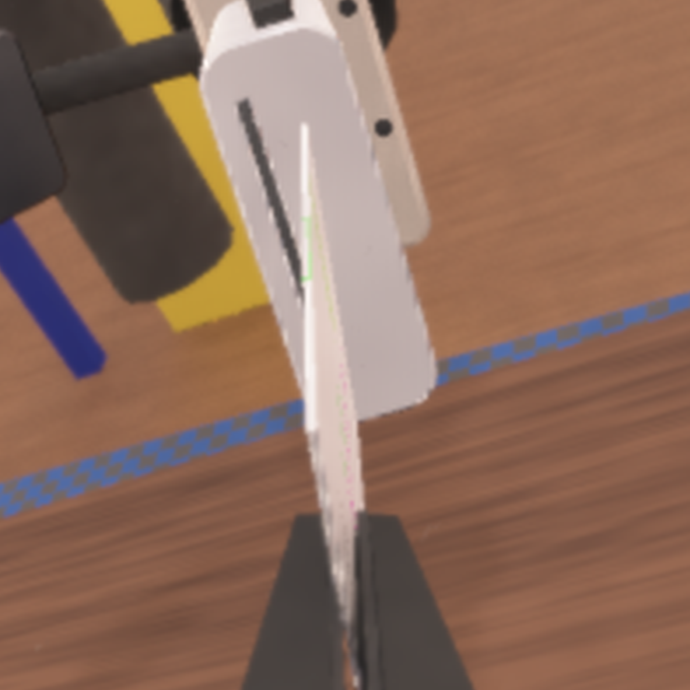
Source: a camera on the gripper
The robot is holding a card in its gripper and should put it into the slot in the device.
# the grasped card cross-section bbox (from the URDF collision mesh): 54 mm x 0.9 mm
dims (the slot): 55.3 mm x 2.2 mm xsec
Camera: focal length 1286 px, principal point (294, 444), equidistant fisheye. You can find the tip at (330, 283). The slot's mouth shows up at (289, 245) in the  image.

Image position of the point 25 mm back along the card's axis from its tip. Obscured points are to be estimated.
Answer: (335, 359)

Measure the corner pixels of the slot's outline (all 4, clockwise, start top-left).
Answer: (236, 105), (248, 101), (338, 377), (327, 380)

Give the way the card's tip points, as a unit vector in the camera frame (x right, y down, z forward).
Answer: [0.00, -0.54, 0.84]

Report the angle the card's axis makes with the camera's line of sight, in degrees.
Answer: 26

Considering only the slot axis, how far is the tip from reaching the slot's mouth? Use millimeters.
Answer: 29.0 mm

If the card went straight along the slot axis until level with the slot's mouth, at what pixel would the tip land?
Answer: (322, 233)

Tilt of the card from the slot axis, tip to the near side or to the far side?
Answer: near side

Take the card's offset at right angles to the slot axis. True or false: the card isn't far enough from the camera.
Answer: True

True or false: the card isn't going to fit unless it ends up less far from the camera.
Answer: False

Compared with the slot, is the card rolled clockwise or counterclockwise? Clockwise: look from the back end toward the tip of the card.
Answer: clockwise

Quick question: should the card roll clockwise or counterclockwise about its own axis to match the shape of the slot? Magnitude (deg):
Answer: 8° counterclockwise

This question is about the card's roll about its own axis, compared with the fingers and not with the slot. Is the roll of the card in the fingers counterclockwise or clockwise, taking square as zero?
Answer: counterclockwise
